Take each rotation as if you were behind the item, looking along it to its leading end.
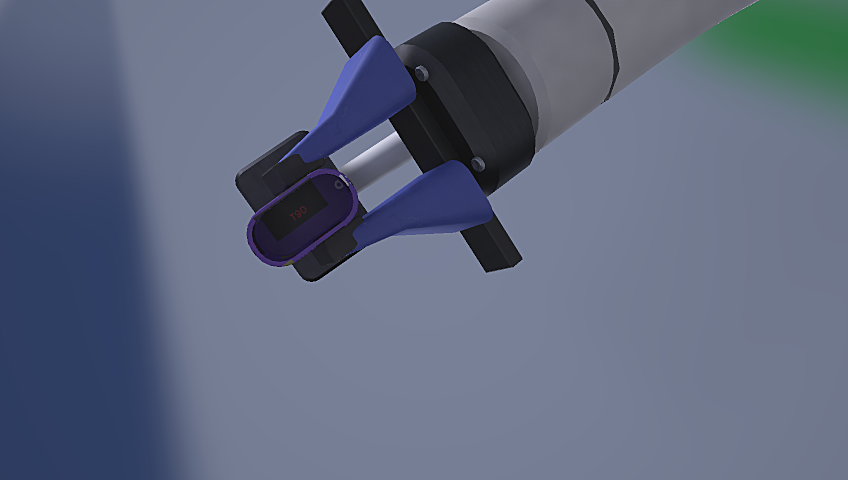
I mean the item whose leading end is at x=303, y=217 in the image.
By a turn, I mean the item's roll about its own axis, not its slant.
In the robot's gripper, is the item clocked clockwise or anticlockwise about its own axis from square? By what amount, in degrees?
Clockwise, 3°

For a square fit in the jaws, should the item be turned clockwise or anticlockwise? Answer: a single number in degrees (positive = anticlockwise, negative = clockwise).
3
